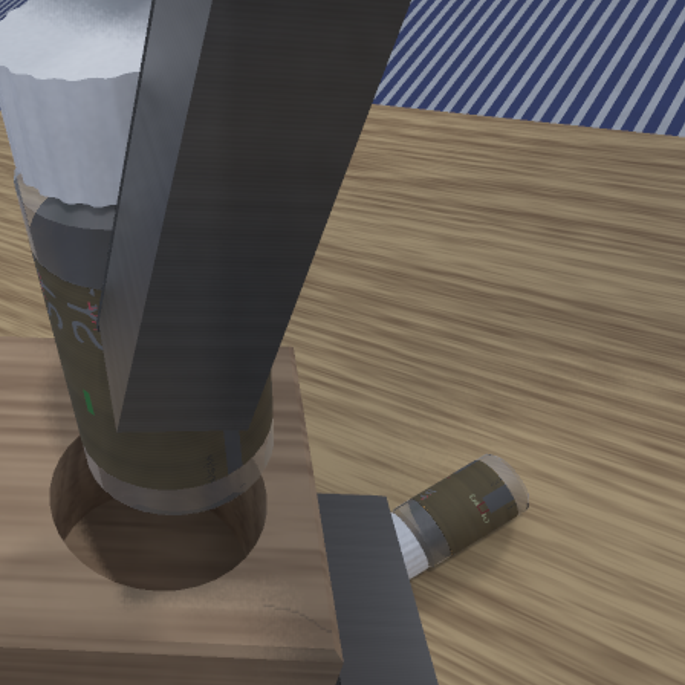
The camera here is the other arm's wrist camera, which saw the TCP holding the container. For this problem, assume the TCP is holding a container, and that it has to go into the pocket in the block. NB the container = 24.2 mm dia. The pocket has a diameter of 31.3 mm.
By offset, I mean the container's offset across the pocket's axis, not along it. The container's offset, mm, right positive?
2.5 mm

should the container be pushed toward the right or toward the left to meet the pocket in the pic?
toward the left

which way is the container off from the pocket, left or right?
right

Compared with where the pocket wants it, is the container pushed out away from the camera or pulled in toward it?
Pulled in

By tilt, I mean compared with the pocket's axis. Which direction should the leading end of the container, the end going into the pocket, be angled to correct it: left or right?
left
